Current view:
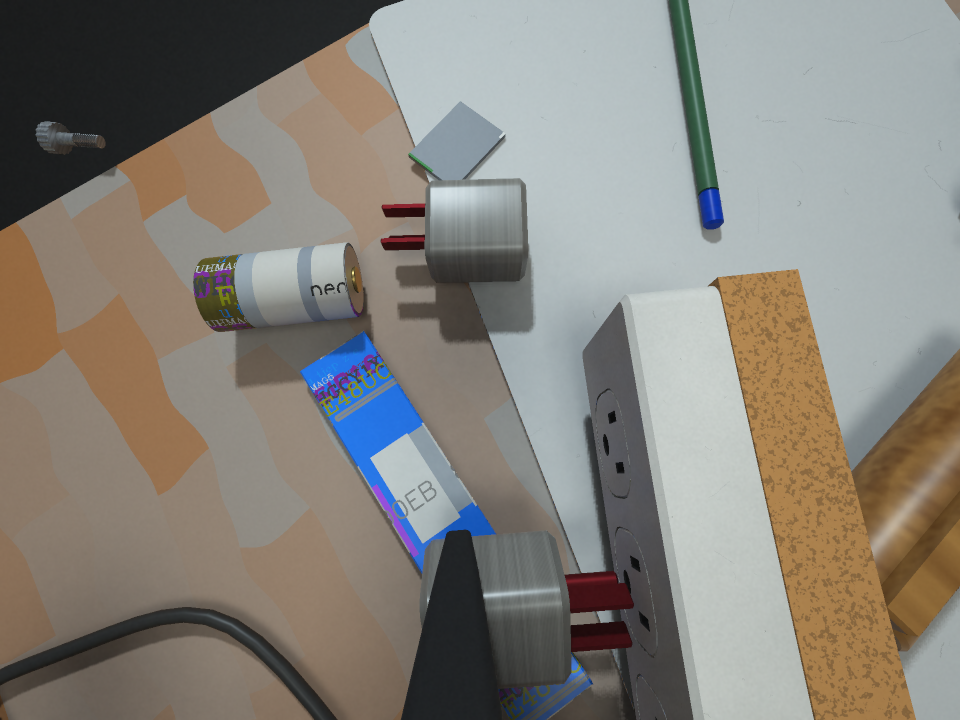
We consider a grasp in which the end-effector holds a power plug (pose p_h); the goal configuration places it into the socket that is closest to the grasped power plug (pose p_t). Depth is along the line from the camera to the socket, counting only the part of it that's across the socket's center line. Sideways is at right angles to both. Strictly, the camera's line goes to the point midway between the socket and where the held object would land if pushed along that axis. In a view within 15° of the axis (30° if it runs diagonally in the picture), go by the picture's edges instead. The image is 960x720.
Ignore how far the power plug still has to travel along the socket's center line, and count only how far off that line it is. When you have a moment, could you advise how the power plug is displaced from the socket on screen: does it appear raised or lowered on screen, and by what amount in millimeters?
Lowered, 2.2 mm
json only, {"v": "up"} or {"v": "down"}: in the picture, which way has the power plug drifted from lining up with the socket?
{"v": "down"}
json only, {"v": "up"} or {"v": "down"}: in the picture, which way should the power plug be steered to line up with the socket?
{"v": "up"}
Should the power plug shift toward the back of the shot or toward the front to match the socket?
Toward the front
